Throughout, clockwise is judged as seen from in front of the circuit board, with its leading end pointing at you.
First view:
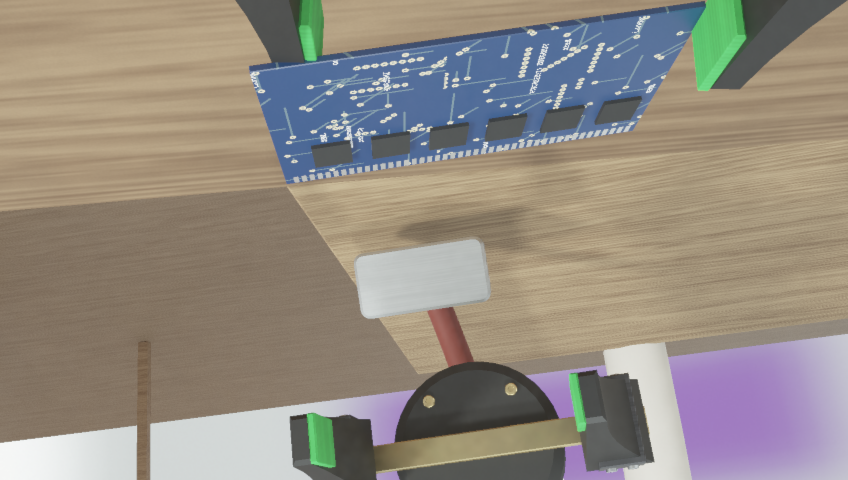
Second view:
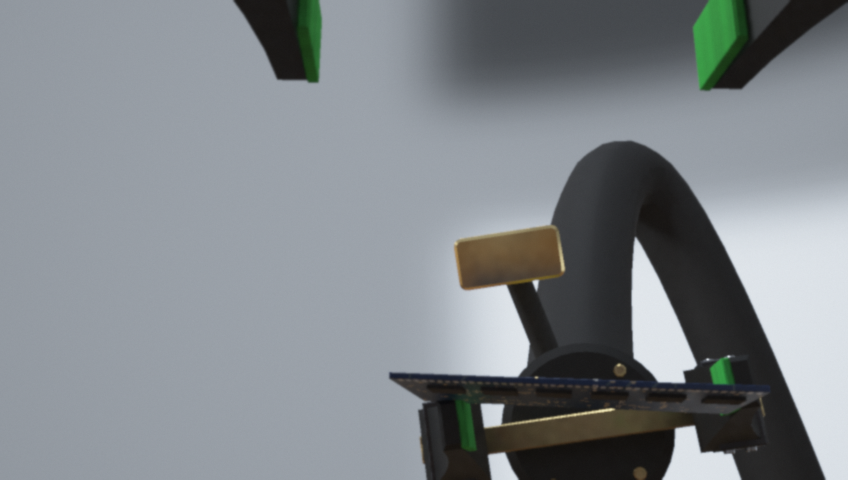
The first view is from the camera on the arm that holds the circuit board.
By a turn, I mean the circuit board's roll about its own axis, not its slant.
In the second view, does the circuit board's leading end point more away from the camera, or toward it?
toward

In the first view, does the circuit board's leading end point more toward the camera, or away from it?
away

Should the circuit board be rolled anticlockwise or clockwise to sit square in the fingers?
anticlockwise
